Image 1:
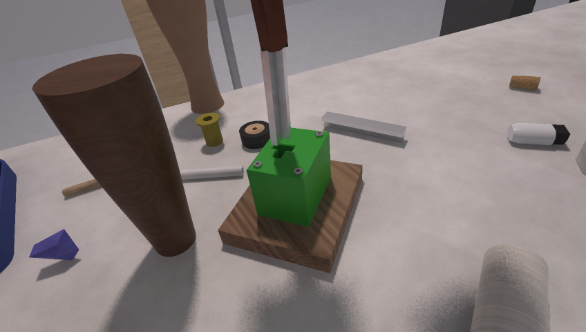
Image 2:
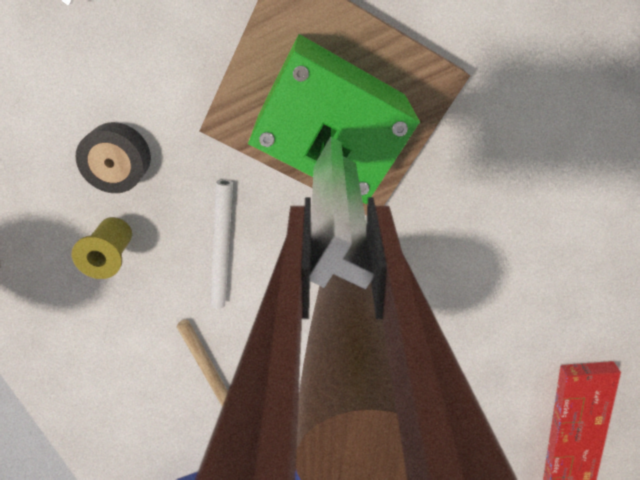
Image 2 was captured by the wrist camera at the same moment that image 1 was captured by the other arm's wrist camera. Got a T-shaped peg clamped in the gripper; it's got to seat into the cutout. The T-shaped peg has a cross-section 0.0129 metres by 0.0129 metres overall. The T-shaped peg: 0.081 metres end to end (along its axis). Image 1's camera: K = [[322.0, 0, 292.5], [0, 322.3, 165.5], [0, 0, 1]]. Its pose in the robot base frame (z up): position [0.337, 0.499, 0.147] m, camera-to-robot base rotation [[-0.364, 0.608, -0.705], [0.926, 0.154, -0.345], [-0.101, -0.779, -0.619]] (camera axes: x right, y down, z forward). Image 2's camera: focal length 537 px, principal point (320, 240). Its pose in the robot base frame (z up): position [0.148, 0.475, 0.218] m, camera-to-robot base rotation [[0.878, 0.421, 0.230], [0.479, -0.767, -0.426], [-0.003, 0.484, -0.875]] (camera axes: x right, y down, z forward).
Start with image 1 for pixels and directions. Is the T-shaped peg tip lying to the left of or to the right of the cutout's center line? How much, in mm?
0 mm

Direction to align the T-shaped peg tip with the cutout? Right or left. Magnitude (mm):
0 mm

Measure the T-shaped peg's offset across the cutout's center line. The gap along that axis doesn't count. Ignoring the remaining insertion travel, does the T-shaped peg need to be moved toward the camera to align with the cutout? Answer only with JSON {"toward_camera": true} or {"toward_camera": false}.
{"toward_camera": false}
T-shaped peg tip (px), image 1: (278, 139)
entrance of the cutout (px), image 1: (280, 150)
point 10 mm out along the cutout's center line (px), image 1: (278, 138)
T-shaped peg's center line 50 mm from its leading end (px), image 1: (270, 62)
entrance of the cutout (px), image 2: (331, 149)
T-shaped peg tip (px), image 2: (337, 160)
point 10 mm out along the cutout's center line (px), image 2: (331, 158)
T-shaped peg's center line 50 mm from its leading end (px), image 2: (341, 215)
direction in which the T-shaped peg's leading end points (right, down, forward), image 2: [0.01, -0.44, 0.90]
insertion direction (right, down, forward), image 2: [0.00, -0.48, 0.87]
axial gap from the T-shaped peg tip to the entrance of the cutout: 10 mm
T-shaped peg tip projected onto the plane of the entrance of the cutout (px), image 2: (337, 150)
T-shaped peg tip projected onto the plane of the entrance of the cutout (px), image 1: (280, 152)

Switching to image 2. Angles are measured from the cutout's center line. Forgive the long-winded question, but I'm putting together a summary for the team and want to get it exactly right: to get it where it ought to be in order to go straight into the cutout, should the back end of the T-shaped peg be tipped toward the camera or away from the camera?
Away

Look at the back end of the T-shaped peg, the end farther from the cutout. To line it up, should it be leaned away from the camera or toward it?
Away
